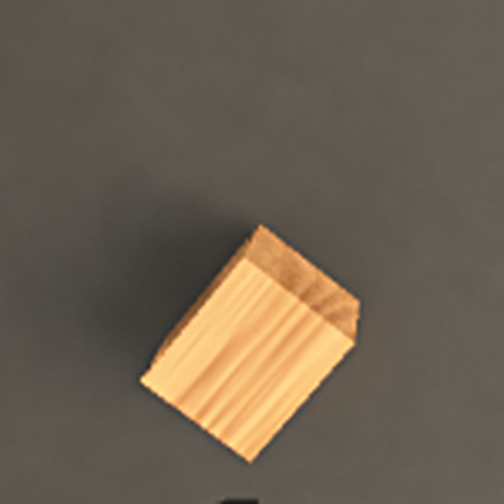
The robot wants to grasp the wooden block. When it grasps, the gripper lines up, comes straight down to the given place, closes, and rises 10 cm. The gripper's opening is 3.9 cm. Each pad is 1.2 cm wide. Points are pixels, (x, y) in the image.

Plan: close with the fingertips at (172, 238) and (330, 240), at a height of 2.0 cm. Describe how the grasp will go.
It slips out as the fingers close.
